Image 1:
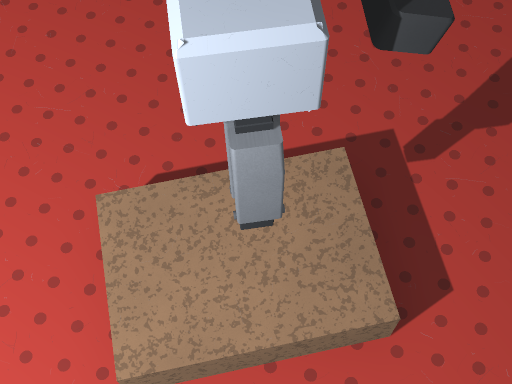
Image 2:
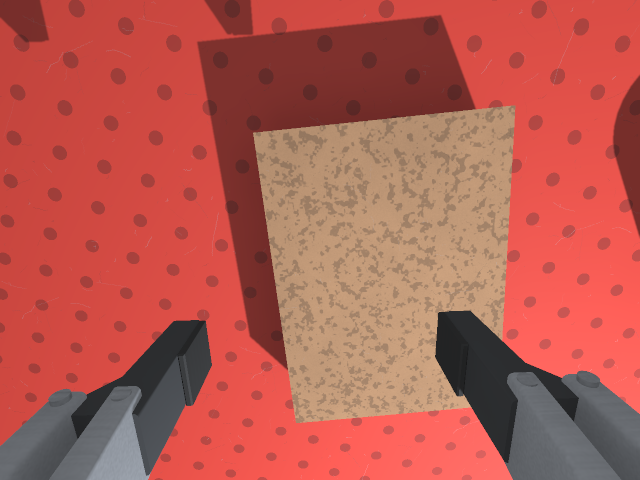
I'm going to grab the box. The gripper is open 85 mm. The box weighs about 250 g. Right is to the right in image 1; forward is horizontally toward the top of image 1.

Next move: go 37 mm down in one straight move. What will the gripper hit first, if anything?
Nothing
